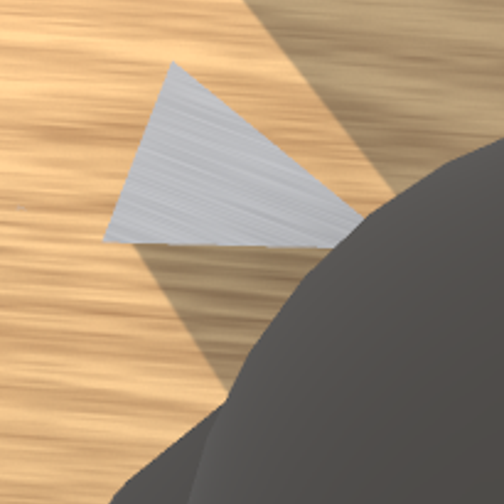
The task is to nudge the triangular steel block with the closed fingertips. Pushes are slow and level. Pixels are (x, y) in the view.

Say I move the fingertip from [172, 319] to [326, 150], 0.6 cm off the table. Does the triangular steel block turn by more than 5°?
Yes
